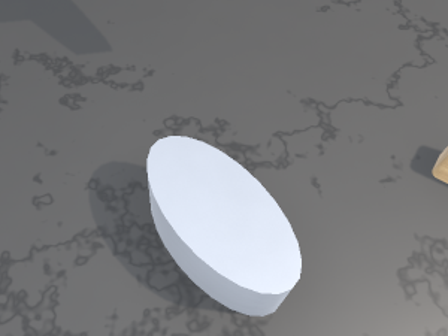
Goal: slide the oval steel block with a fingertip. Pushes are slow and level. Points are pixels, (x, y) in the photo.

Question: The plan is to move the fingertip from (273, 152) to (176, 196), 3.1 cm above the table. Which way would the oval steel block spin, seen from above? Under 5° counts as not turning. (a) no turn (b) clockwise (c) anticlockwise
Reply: c

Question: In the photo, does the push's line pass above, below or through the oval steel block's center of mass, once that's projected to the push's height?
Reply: Above it

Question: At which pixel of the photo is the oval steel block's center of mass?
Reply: (216, 225)
